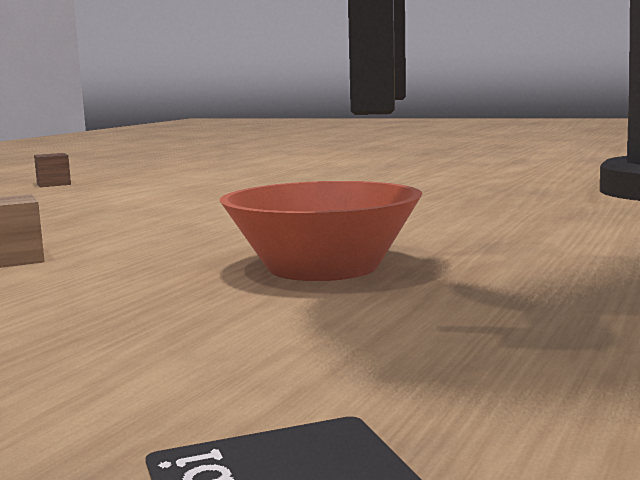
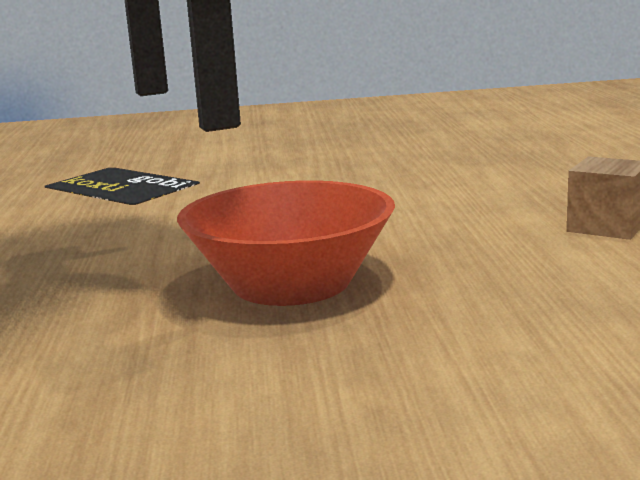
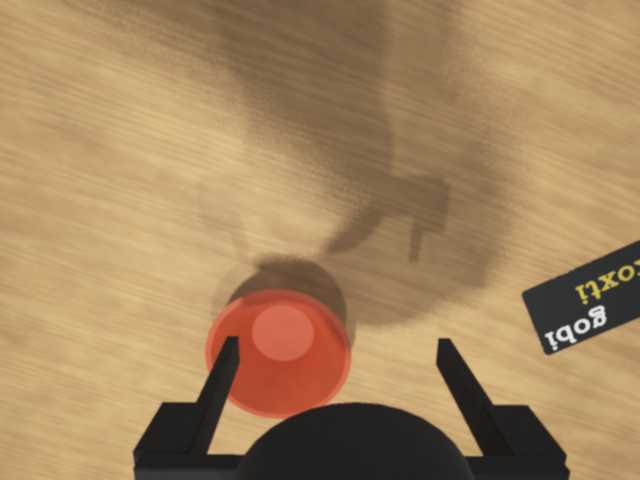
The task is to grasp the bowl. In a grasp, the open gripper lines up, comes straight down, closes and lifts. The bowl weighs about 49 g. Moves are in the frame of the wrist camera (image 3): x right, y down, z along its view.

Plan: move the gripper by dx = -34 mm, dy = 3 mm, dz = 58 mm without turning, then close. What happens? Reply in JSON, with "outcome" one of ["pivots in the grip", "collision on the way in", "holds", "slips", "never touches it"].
{"outcome": "holds"}

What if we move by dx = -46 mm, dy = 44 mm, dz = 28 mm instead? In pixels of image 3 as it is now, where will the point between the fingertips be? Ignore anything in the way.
[254, 412]

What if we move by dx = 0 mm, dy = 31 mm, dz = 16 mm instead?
[336, 398]
